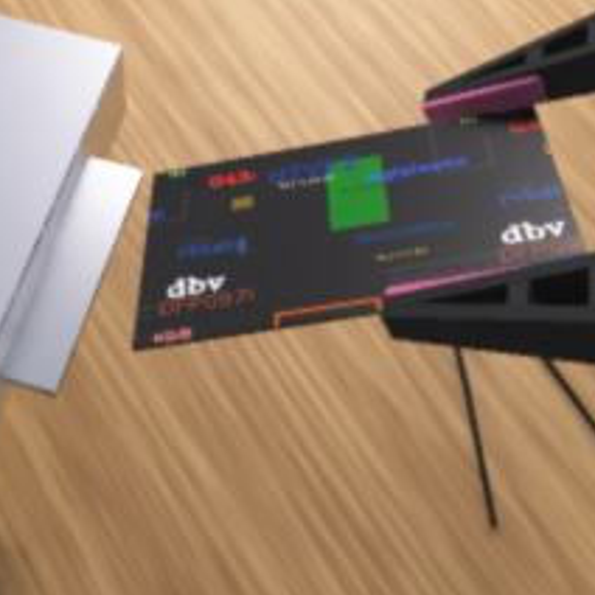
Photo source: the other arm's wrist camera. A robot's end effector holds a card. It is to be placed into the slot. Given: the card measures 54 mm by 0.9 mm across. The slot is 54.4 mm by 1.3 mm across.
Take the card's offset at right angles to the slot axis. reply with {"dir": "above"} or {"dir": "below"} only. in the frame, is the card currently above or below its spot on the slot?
{"dir": "above"}
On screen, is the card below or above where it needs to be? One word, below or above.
above
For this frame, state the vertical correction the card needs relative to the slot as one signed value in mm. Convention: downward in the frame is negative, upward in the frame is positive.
-8 mm
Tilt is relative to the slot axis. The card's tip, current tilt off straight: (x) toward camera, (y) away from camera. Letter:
y
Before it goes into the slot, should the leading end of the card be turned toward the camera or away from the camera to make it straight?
toward
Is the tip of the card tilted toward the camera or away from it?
away
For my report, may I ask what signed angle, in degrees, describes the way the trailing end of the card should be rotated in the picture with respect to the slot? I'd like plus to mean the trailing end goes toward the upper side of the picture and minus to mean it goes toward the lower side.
-24.2°
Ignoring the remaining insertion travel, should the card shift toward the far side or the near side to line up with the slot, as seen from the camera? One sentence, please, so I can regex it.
It should shift toward the far side.
